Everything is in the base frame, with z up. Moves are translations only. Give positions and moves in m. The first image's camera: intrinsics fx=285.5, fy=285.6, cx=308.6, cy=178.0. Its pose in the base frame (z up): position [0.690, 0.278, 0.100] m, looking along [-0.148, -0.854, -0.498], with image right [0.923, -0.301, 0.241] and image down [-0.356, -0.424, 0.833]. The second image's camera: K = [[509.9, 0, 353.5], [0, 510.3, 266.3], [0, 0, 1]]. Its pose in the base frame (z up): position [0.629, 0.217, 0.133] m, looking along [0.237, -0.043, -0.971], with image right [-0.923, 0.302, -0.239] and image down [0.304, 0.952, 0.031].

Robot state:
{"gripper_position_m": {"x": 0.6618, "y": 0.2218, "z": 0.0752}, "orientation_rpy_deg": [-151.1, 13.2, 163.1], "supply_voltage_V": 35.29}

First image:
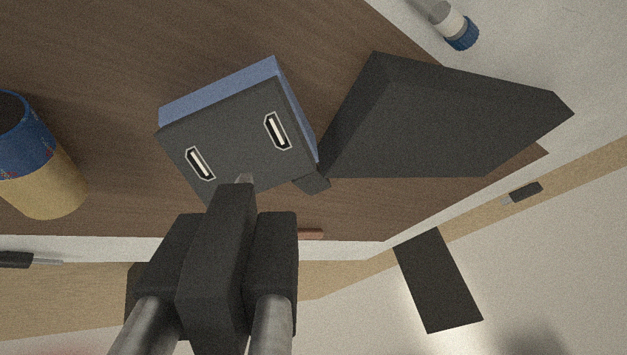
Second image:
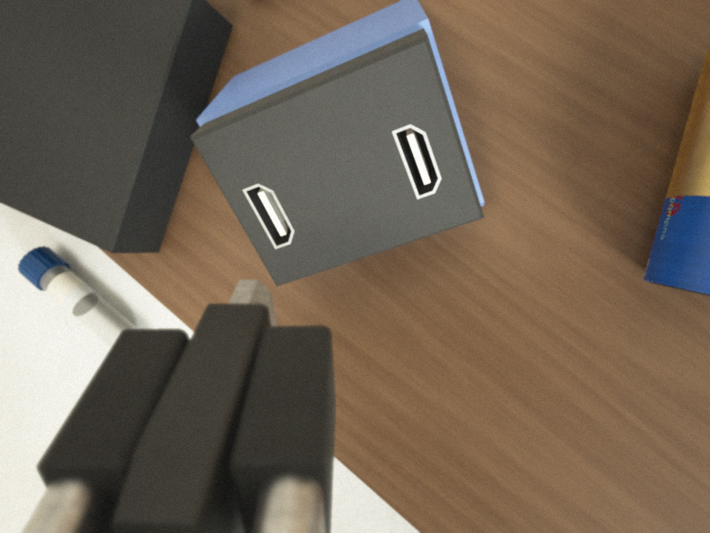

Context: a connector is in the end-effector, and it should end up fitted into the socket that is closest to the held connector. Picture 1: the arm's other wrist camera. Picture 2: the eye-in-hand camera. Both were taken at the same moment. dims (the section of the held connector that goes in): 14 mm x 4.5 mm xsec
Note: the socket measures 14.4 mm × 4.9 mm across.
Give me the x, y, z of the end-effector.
{"x": 0.6618, "y": 0.2218, "z": 0.0752}
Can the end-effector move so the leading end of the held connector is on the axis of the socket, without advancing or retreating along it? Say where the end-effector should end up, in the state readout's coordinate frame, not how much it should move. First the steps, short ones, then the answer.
Now at {"x": 0.6618, "y": 0.2218, "z": 0.0752}
Move by {"x": 0.0065, "y": 0.0000, "z": 0.0000}
x: 0.6618 + 0.0065 = 0.6683
y: 0.2218 + 0.0000 = 0.2218
z: 0.0752 + 0.0000 = 0.0752
Answer: {"x": 0.6683, "y": 0.2218, "z": 0.0752}
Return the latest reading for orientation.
[-151.1, 13.2, 163.1]
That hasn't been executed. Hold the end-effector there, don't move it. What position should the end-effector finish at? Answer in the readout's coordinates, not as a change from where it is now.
{"x": 0.6618, "y": 0.2218, "z": 0.0752}
